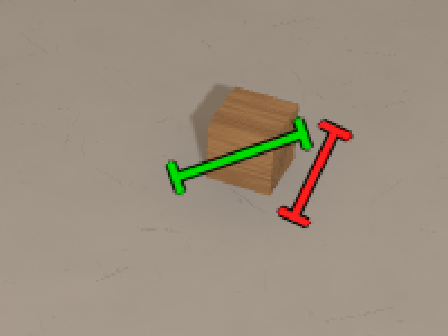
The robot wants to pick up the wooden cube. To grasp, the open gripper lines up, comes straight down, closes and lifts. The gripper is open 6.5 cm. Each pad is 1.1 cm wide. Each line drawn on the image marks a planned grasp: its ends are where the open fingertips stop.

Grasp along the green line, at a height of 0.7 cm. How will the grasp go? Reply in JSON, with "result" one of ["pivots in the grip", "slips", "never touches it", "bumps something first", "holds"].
{"result": "holds"}
